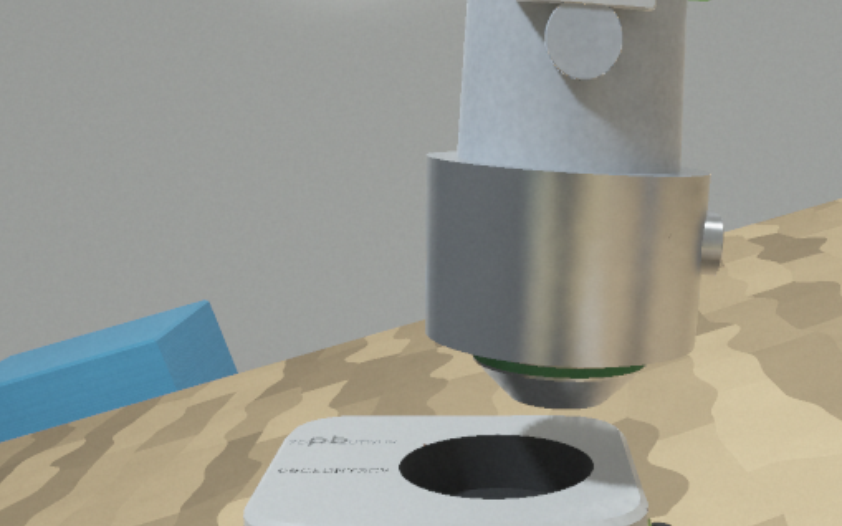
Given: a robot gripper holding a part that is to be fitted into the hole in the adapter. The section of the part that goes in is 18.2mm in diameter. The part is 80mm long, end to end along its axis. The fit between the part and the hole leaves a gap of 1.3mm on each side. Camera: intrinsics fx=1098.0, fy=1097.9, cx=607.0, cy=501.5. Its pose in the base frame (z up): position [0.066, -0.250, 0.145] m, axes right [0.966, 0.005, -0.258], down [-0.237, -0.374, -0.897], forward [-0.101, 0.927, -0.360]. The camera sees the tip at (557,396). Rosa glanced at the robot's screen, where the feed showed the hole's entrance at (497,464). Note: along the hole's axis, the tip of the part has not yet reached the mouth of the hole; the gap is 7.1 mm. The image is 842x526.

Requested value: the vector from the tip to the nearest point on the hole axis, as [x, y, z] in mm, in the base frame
[-6.1, -2.0, 1.8]
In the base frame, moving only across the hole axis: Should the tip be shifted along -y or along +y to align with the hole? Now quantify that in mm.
2.0 mm -y
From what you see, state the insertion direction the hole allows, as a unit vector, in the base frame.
[-0.28, -0.01, -0.96]
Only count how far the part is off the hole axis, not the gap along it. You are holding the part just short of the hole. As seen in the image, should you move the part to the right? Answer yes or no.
No
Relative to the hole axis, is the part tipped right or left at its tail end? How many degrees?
2.3 deg right
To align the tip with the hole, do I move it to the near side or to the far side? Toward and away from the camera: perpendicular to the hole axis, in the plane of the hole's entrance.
near side
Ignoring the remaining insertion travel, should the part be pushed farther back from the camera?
No.
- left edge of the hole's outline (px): (399,464)
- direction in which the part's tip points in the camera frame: [-0.07, 0.94, 0.35]
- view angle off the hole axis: 70.6 deg
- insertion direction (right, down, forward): [-0.03, 0.93, 0.36]
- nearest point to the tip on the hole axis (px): (496,400)
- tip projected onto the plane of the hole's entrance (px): (557,459)
